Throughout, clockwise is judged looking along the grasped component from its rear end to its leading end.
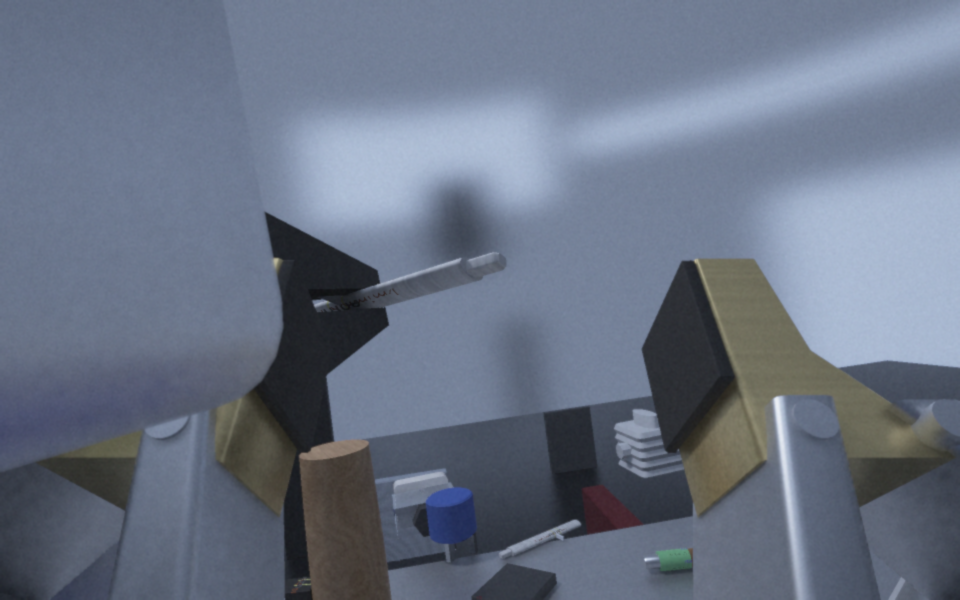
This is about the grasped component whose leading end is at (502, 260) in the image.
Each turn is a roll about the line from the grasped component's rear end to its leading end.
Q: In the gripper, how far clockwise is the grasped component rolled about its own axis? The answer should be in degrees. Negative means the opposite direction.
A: -20.1
